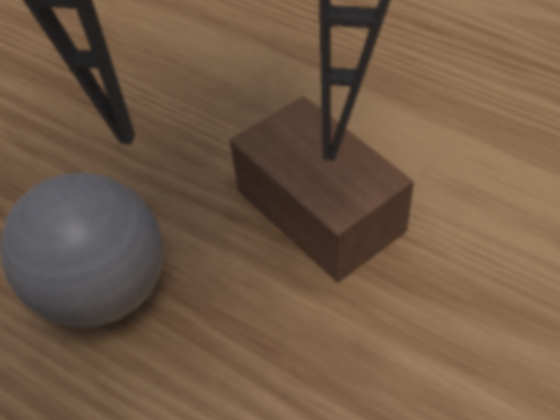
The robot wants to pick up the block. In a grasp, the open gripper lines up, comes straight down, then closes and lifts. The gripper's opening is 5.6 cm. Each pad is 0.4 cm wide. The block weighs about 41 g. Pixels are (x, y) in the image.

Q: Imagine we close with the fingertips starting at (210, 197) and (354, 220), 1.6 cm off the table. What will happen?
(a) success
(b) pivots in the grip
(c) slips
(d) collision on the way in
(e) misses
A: d
